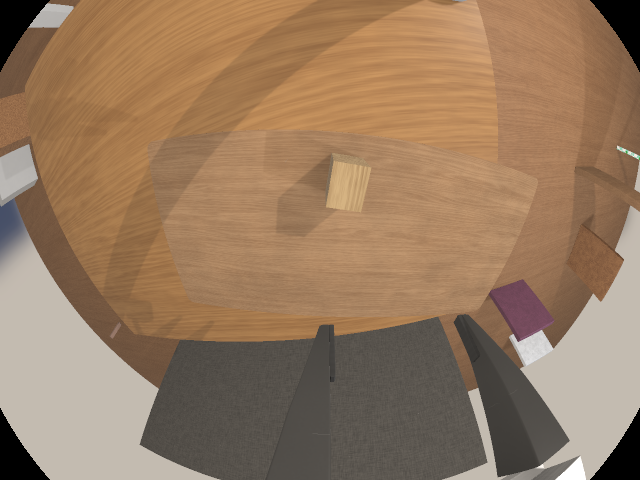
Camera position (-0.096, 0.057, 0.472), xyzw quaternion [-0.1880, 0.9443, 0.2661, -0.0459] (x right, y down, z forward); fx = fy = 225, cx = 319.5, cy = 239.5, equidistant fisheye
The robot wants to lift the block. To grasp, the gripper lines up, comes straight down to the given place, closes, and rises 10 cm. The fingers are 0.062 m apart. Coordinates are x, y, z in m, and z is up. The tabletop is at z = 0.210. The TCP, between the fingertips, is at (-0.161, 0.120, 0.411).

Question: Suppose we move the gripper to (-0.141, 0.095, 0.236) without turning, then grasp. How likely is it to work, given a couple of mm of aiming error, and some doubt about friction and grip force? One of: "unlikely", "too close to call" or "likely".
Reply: likely

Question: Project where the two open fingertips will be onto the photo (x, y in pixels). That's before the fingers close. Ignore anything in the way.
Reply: (318, 166) and (376, 168)
